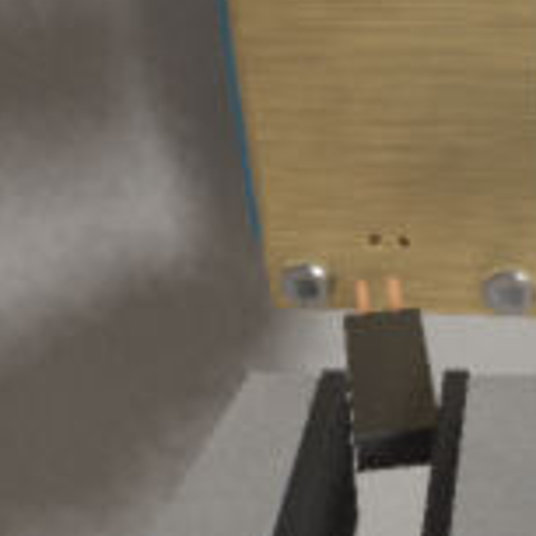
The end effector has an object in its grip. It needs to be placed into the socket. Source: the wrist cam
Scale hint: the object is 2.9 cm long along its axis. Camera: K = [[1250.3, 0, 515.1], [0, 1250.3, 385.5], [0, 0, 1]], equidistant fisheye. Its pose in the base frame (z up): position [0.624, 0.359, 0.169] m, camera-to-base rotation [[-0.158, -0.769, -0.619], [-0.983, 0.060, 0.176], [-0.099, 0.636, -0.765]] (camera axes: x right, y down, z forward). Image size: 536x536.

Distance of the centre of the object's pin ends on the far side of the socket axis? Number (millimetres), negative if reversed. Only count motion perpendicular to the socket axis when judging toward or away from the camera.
0.9
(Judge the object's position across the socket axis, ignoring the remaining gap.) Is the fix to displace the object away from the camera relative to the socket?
No
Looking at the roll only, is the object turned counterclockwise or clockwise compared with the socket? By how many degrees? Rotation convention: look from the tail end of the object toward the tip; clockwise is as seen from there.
clockwise, 1°
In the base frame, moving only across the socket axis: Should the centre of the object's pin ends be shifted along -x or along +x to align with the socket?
+x
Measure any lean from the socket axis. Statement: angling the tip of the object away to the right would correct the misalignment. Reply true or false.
true
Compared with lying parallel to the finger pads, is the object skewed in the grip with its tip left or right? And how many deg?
left, 10°
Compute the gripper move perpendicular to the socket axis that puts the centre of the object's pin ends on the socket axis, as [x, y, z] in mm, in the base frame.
[0.9, -0.1, 0.0]
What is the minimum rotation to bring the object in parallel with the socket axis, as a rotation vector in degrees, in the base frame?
[-15, 0, 0]
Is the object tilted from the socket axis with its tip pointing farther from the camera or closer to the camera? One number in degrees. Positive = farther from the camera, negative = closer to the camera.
7
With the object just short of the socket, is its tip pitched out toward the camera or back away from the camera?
Back away from the camera
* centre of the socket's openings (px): [387, 242]
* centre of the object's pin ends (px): [377, 284]
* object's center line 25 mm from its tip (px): [395, 426]
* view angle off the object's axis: 32°
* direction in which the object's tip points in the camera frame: [-0.16, -0.60, 0.79]
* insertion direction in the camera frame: [0.10, -0.64, 0.77]
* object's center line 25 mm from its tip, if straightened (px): [328, 435]
